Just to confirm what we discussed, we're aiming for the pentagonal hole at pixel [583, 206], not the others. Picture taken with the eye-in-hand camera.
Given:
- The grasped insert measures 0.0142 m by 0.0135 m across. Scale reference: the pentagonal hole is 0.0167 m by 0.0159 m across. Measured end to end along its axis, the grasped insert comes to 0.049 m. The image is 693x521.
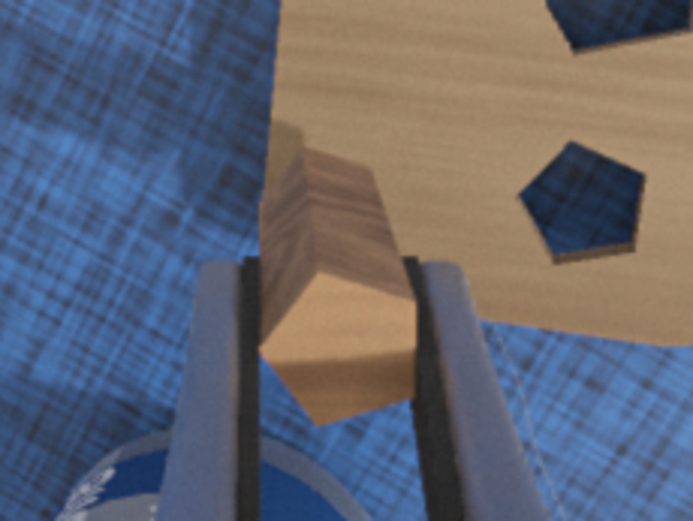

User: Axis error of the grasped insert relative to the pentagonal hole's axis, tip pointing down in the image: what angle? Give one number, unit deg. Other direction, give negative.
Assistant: -1
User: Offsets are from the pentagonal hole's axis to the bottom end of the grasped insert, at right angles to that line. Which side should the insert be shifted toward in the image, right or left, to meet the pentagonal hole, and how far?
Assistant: Right, 32.1 mm
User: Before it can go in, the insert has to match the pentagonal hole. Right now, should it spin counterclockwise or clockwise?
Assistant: clockwise
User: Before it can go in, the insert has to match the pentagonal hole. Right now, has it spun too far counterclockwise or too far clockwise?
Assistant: counterclockwise
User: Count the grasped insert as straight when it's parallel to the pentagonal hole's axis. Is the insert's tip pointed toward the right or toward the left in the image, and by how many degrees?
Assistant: Toward the left, 11°
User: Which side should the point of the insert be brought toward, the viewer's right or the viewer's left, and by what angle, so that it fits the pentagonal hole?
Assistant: The viewer's right, 11°
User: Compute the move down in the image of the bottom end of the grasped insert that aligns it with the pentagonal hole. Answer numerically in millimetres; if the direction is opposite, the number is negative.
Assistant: 2.3
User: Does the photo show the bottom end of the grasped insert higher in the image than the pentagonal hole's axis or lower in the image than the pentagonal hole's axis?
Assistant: higher
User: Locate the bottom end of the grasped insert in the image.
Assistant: [320, 201]
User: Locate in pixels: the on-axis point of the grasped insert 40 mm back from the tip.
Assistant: [339, 315]
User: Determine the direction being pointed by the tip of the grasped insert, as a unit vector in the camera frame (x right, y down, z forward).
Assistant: [0.00, -0.20, 0.98]
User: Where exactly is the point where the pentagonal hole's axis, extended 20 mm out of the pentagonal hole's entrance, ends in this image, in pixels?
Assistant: [592, 250]
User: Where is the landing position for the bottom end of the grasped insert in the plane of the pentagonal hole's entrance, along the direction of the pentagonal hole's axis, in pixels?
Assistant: [334, 178]
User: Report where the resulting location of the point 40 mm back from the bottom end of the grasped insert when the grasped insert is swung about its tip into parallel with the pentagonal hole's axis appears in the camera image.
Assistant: [260, 306]
